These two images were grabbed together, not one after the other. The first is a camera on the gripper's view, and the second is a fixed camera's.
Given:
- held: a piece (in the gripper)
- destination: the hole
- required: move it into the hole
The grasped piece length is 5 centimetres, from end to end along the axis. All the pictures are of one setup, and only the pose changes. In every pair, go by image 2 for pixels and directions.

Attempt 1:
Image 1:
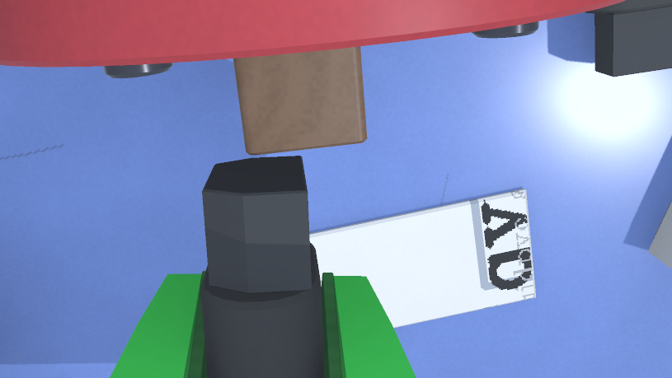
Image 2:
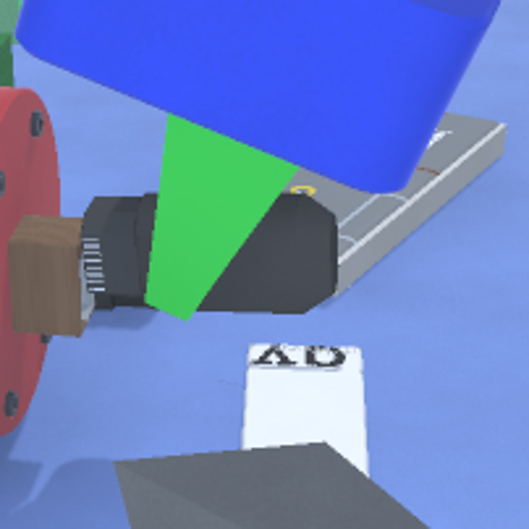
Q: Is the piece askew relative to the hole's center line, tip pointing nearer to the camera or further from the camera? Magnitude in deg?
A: Further, 6°
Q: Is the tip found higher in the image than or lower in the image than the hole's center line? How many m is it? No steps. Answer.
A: Higher, 0.0060 m
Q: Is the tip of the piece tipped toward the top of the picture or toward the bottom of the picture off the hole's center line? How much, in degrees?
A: Down, 3°
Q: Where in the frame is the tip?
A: (91, 250)
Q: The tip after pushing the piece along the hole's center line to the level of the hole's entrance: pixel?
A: (79, 250)

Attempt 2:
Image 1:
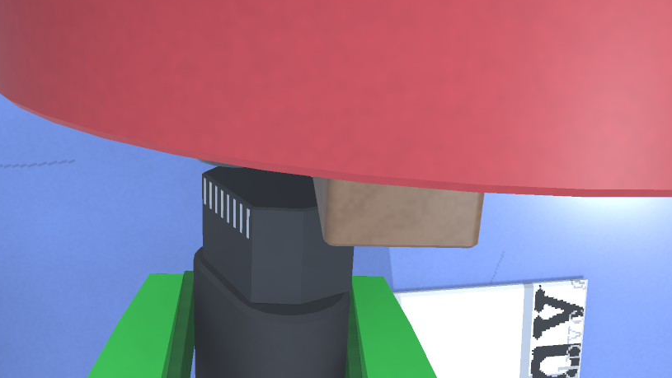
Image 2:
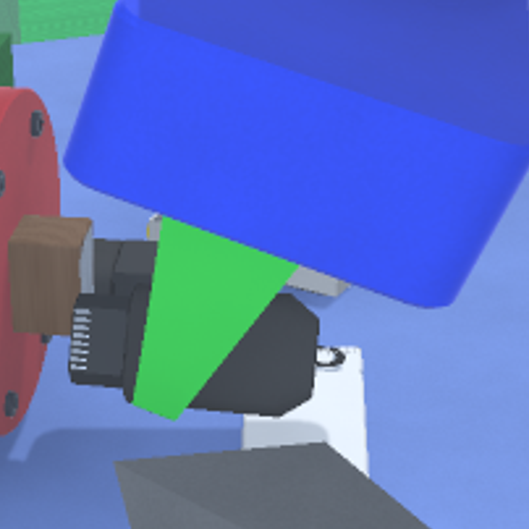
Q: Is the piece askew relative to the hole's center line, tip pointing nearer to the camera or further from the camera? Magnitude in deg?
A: 0°
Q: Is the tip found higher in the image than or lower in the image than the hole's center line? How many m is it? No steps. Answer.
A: Lower, 0.0136 m
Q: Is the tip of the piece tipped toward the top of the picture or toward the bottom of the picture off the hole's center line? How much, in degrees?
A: 0°
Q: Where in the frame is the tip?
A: (76, 338)
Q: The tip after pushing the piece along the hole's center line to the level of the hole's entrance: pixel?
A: (75, 338)

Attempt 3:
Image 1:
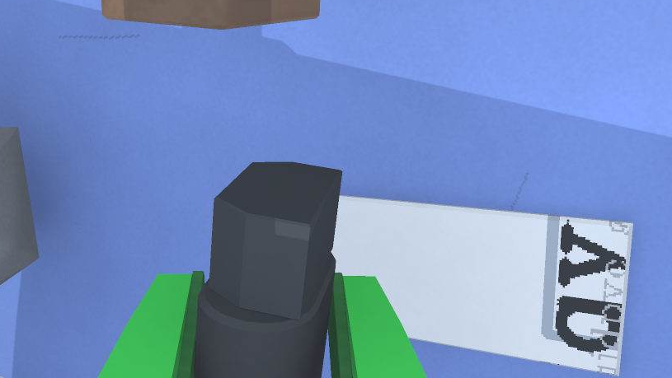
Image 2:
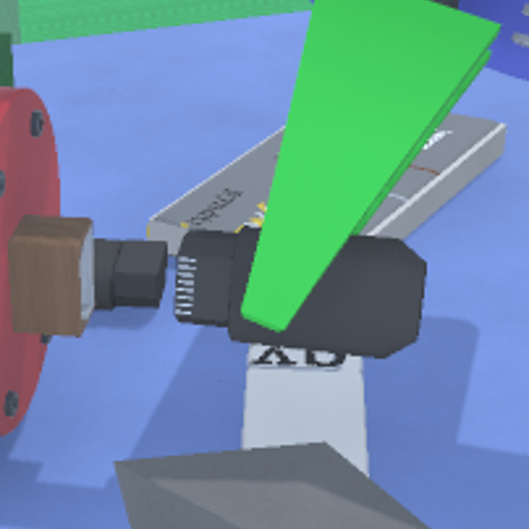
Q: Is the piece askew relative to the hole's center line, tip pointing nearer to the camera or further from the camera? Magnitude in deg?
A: Further, 3°
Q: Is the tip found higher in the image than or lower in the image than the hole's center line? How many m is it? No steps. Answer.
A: Higher, 0.0014 m
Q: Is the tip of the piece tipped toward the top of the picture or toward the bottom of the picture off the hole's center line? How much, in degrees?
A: Up, 2°
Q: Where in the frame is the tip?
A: (181, 278)
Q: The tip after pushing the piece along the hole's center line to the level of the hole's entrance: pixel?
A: (94, 272)

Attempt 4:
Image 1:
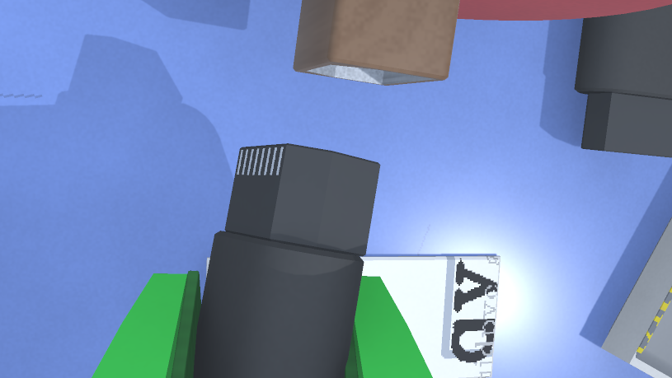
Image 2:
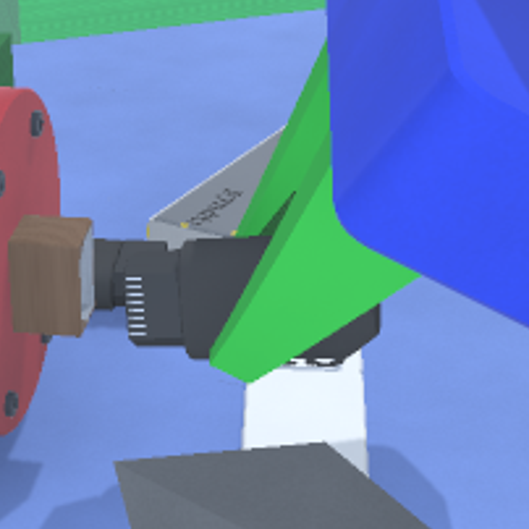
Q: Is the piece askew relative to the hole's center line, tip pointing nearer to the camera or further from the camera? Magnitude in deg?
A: Further, 8°
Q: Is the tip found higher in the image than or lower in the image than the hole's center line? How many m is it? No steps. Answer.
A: Lower, 0.0044 m
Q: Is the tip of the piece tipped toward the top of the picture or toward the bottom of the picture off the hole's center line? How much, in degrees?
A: Down, 6°
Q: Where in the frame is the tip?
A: (133, 301)
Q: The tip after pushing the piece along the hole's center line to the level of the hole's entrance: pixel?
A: (80, 297)

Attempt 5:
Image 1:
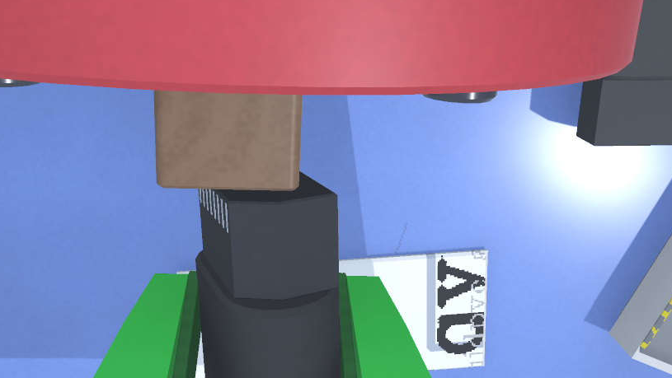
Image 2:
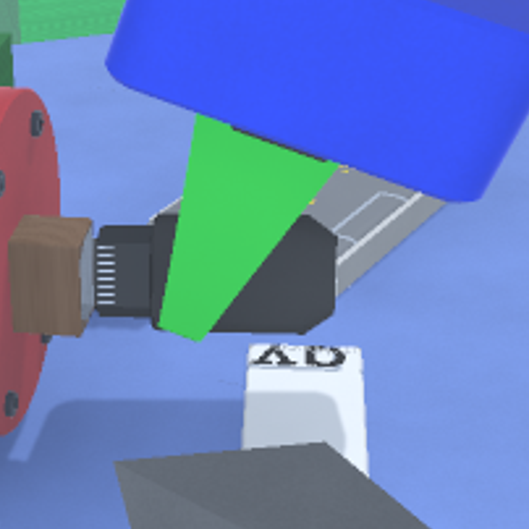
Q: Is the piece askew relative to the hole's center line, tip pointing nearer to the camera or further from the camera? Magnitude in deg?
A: Nearer, 3°
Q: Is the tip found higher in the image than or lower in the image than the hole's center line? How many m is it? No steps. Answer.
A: Higher, 0.0016 m
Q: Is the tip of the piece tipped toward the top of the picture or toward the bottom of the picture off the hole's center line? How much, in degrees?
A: Down, 3°
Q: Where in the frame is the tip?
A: (99, 271)
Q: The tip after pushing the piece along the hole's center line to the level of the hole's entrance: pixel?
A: (90, 271)
